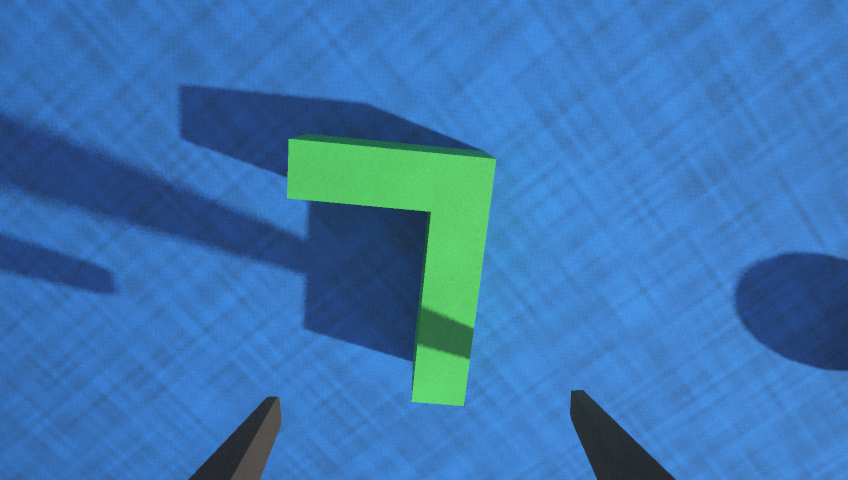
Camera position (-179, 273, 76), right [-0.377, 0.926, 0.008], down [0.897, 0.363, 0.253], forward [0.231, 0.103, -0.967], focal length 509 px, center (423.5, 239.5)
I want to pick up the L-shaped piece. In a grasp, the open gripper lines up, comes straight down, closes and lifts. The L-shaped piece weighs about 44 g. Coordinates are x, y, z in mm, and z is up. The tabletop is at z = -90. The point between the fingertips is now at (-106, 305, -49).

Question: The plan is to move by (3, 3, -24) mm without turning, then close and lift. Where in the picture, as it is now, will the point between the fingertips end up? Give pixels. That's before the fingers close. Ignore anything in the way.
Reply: (430, 375)

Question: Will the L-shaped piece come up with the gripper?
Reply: Yes.
